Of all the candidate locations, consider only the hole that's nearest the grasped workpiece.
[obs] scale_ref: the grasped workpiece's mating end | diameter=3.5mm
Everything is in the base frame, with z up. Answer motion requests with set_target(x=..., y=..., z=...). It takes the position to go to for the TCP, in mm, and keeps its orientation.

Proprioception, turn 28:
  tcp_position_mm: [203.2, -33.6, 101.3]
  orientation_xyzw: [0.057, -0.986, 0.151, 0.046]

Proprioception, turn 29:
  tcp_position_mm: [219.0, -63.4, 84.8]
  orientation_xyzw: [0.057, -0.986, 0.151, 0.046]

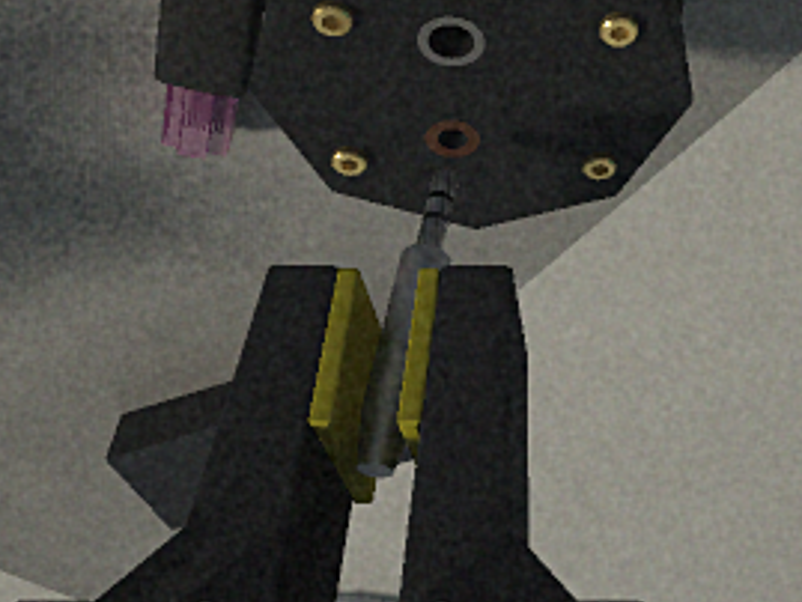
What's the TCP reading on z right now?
84.8 mm
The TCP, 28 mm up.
set_target(x=219.0, y=-63.4, z=112.8)
